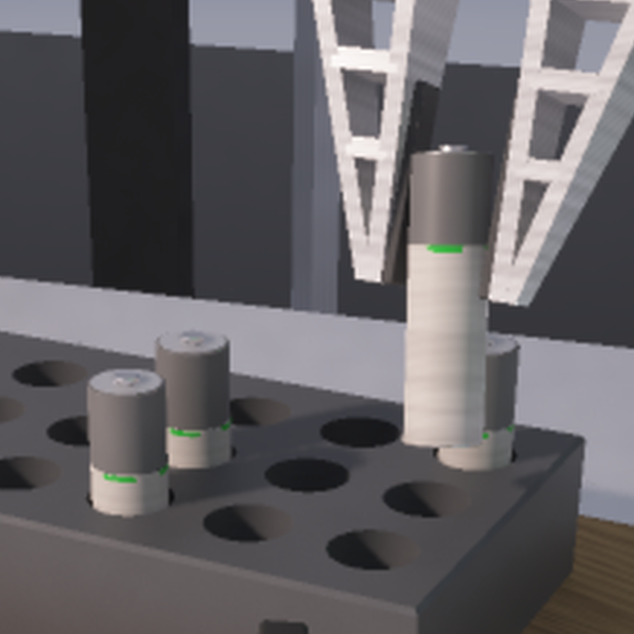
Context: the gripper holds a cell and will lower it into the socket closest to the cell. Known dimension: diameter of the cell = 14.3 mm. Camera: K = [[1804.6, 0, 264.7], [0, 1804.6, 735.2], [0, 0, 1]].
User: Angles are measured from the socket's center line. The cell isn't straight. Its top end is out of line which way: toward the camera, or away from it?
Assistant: away

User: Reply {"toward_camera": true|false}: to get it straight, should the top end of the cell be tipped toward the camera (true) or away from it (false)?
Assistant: {"toward_camera": true}

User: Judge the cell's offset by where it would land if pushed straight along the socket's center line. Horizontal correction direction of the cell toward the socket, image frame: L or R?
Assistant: L

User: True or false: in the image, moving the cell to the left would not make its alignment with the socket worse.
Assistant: True

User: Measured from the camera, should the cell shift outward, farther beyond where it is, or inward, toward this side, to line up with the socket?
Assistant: Outward
